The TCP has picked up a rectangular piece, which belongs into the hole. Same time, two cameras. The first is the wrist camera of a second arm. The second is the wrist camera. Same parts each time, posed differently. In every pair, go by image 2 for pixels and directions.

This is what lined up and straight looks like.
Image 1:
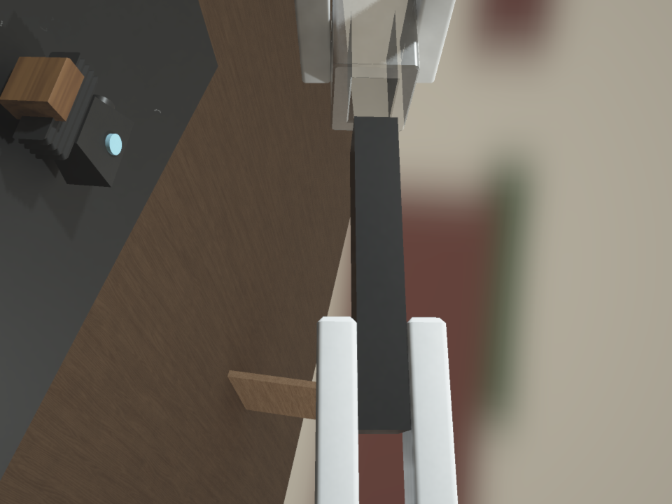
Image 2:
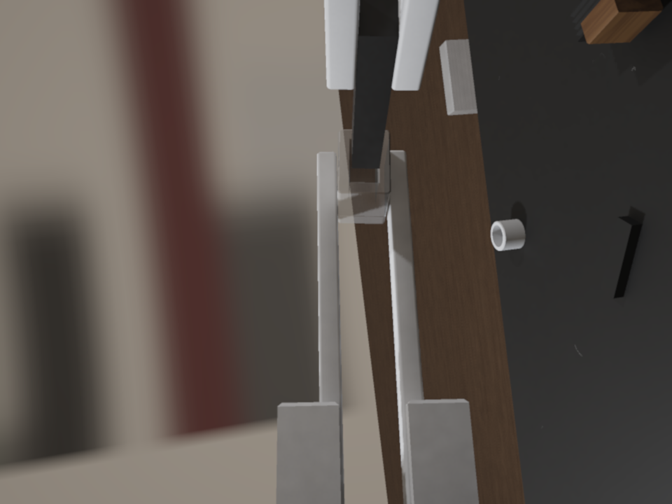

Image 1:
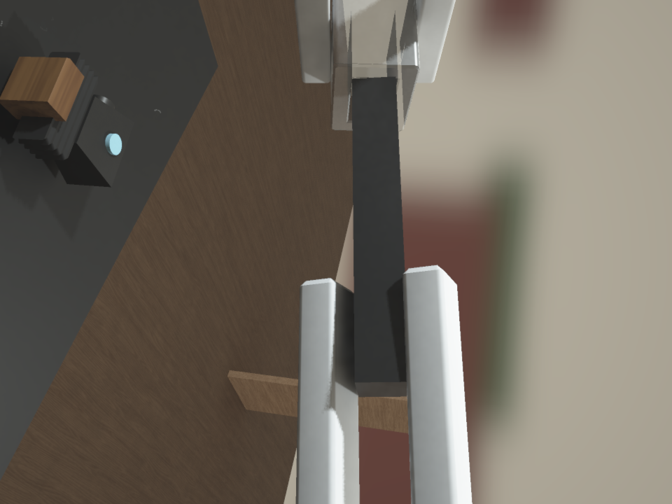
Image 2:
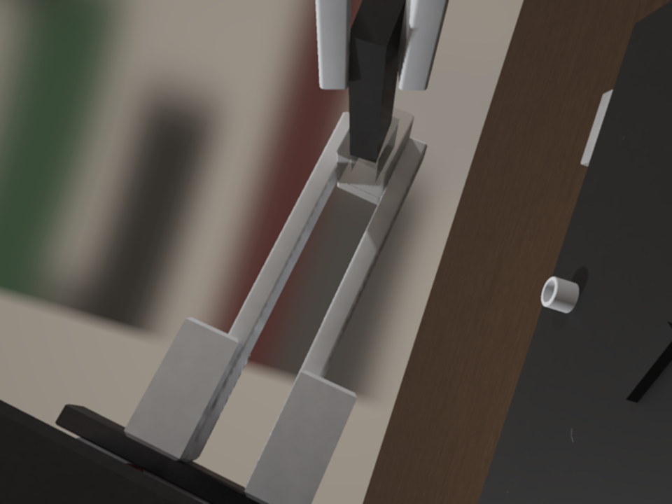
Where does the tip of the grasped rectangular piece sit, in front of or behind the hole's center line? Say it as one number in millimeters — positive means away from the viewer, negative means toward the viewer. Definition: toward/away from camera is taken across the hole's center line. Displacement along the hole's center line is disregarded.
-2.8

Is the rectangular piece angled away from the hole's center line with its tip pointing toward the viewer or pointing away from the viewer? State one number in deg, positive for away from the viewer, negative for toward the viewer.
+3

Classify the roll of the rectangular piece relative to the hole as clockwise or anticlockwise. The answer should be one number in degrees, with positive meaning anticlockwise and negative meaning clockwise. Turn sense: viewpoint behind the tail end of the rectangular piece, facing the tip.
+7
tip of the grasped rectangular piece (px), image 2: (370,138)
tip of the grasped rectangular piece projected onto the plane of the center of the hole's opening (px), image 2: (370,141)
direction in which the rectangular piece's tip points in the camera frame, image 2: [0.03, 0.25, 0.97]

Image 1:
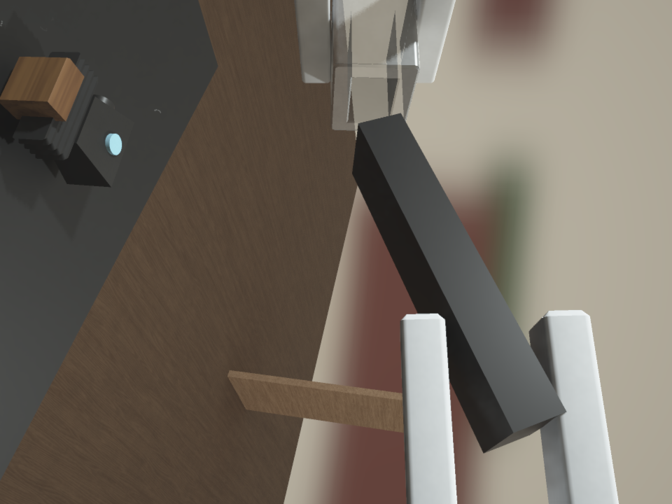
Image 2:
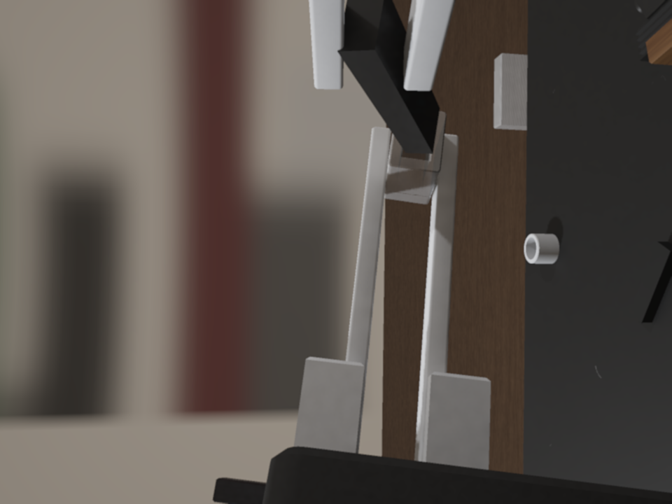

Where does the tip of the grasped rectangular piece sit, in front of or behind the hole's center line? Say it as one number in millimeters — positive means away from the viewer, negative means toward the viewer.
-5.1

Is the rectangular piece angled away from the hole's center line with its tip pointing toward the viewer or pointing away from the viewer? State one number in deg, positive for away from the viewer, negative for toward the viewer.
+12

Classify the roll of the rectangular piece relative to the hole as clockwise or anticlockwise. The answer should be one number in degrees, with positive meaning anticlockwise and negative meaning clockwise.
-3
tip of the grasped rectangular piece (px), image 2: (422,130)
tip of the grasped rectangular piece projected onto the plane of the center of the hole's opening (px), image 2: (416,152)
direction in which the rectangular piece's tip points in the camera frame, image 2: [0.36, 0.20, 0.91]

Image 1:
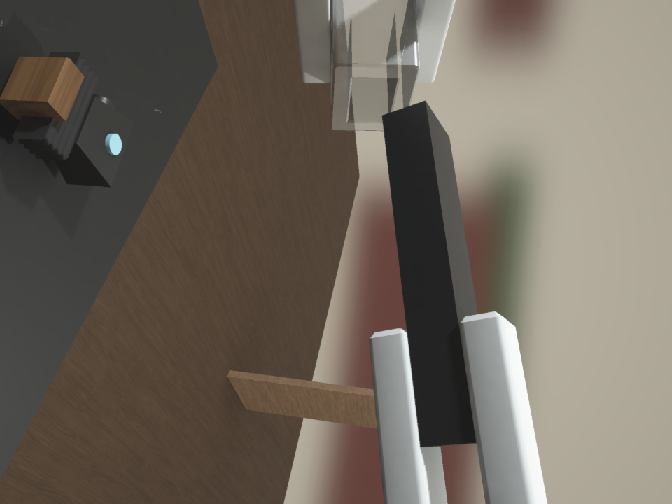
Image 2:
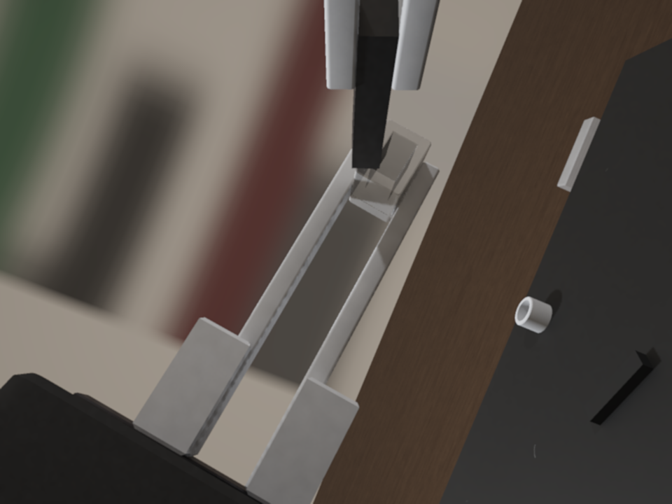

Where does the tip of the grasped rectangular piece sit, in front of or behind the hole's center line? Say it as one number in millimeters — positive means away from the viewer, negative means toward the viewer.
-5.3

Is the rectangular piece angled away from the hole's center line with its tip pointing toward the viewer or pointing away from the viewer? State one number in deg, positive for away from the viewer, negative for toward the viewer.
-1

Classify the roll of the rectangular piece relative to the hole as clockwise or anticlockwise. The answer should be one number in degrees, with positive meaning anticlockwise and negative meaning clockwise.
+30
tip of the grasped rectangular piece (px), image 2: (365,147)
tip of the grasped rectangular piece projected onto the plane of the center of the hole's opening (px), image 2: (361,162)
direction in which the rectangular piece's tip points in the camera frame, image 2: [0.00, 0.32, 0.95]

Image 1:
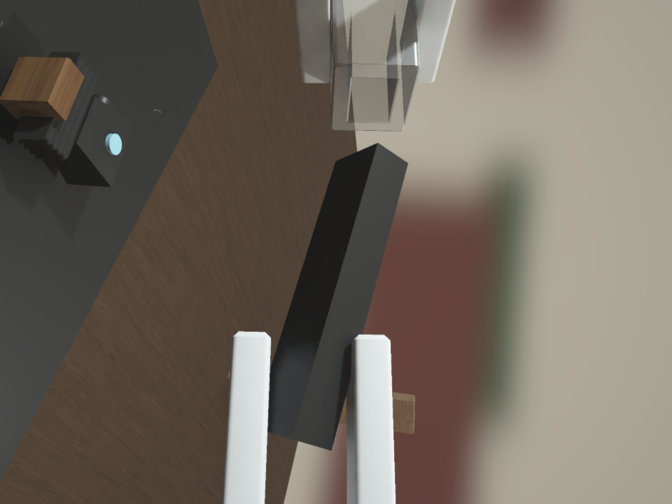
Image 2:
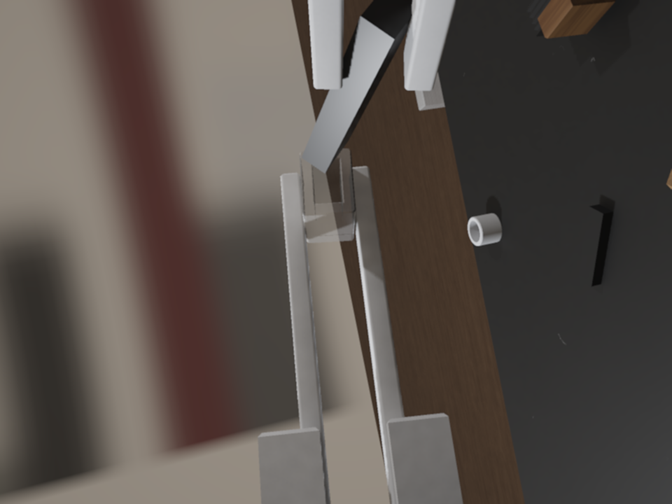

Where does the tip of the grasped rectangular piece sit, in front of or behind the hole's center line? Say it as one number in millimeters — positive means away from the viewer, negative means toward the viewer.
+4.6

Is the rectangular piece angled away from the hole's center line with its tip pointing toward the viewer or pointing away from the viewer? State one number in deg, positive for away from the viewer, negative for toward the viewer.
-2

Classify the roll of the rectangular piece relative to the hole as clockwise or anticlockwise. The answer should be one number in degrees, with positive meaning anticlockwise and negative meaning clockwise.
-35
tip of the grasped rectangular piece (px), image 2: (325,149)
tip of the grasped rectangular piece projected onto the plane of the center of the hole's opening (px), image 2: (326,167)
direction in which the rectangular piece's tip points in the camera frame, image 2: [-0.27, 0.34, 0.90]
